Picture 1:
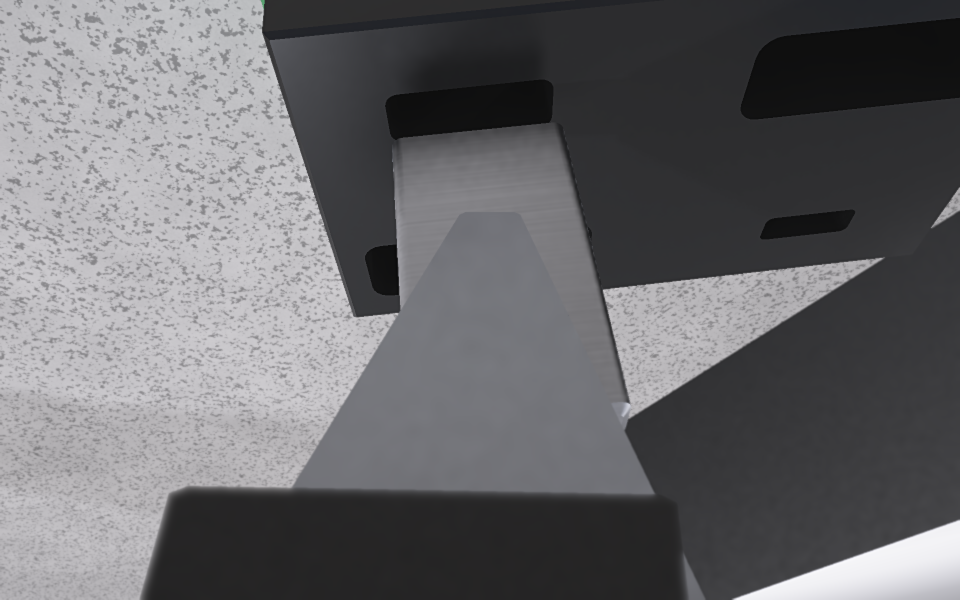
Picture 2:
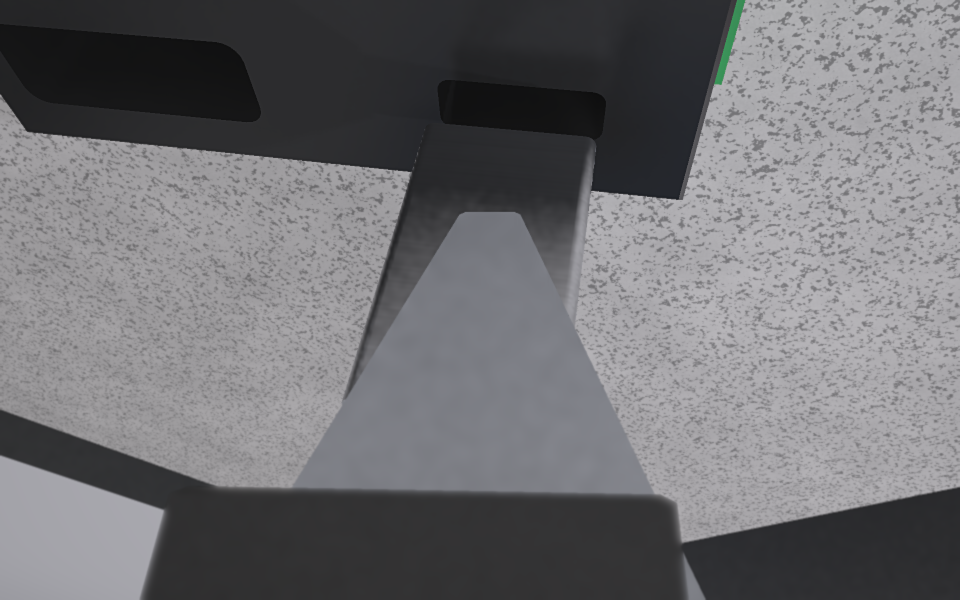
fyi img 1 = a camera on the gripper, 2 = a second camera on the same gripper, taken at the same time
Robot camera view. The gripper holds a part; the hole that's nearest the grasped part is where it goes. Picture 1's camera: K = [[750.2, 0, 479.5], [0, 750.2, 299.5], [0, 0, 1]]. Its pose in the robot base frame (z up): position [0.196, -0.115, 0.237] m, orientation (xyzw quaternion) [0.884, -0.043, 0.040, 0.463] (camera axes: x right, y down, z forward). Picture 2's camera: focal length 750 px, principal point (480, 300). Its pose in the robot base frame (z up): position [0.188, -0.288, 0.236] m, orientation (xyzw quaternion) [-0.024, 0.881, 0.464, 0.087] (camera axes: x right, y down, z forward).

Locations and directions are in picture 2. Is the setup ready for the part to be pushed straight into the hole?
Yes. It's lined up and straight, so push it straight in.

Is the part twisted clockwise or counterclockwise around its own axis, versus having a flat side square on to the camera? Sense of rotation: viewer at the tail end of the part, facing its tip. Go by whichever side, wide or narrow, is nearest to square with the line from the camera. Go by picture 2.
counterclockwise
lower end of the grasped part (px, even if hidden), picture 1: (478, 147)
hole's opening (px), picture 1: (470, 111)
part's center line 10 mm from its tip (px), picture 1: (484, 192)
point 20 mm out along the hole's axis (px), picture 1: (483, 198)
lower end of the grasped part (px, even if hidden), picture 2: (510, 146)
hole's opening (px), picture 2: (520, 110)
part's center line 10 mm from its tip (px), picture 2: (501, 192)
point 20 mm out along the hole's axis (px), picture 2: (501, 198)
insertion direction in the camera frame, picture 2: [0.18, -0.81, 0.55]
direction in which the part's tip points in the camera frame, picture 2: [0.17, -0.82, 0.55]
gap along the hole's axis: 8.8 mm
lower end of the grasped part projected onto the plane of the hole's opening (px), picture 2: (518, 110)
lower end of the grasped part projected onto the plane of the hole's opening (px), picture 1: (472, 111)
